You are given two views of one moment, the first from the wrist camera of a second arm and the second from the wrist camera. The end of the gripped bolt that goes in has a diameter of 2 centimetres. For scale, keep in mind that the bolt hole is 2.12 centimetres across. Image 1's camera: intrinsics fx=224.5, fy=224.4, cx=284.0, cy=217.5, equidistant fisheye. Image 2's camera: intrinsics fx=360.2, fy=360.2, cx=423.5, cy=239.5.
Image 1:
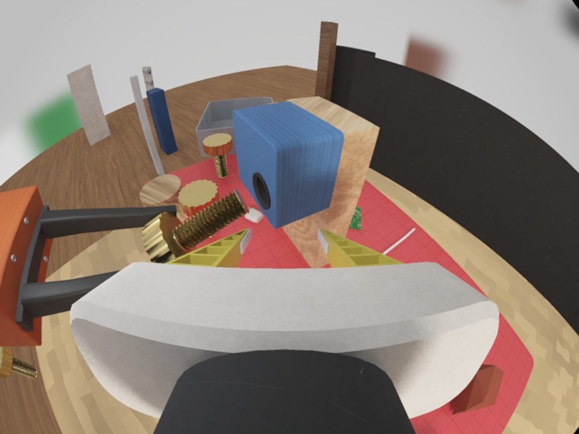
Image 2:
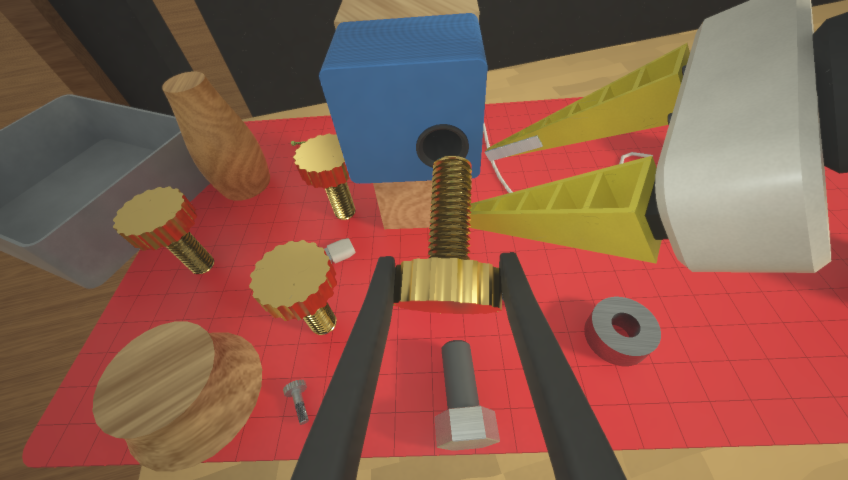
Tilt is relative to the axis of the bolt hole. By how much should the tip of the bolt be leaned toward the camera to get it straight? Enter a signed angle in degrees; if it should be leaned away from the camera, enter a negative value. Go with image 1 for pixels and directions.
-18°

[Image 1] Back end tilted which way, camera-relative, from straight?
Away from the camera.

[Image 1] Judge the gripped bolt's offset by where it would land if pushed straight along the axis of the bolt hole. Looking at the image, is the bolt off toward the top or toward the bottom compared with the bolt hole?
It's off toward the bottom of the image.

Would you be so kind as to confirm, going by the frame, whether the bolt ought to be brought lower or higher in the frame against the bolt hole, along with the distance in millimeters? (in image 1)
Higher, 2 mm

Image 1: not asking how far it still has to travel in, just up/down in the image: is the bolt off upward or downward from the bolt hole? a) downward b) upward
a

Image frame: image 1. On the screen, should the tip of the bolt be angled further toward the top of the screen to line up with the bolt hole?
No

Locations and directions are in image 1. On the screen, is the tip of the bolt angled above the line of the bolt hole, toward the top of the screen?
Yes

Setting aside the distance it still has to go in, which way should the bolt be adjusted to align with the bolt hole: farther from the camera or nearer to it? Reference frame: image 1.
Farther

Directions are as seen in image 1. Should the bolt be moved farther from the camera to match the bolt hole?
Yes
